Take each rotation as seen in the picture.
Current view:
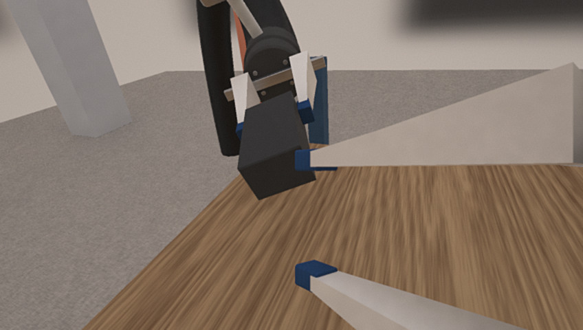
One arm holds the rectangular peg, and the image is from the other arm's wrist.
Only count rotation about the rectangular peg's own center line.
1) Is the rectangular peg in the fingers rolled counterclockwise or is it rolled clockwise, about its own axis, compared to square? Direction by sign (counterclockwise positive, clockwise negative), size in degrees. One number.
+3
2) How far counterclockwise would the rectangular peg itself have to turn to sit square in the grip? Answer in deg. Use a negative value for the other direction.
-3
